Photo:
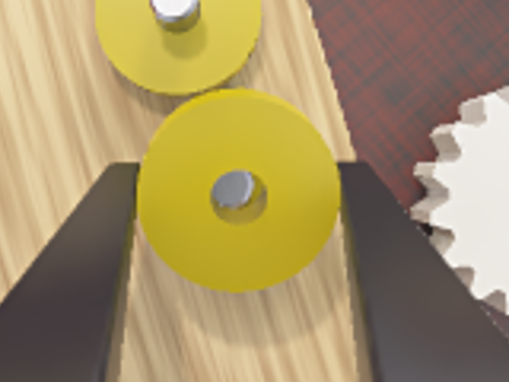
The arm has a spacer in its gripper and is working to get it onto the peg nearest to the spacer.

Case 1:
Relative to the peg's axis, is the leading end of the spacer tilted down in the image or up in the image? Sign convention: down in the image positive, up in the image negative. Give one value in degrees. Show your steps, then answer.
Leading end at (236, 182)
10 mm back along its center line: (238, 196)
If it were straight, that would be at (236, 183)
The difference has a component of 12.8 px down in the image
At about 5.31 px/mm, that's 12.8 / 5.31 = 2.4 mm
Its rear end leans asin(2.4 / 10) = 14° that way, so its leading end points up in the image
Answer: -14
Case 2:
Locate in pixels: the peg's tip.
(227, 185)
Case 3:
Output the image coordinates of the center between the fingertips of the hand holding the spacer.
(237, 168)
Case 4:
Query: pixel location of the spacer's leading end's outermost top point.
(237, 88)
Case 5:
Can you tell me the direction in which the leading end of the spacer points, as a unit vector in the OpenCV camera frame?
[0.00, -0.06, 1.00]
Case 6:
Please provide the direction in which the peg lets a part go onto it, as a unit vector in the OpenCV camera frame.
[0.04, 0.18, 0.98]
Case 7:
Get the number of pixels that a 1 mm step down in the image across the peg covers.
4.9
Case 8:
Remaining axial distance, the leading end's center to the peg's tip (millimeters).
Unclear from nearly end-on: roughly 0 to 14 mm. A side view would settle it.
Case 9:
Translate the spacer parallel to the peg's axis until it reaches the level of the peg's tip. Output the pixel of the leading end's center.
(236, 182)
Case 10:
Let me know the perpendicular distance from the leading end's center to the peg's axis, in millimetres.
1.9
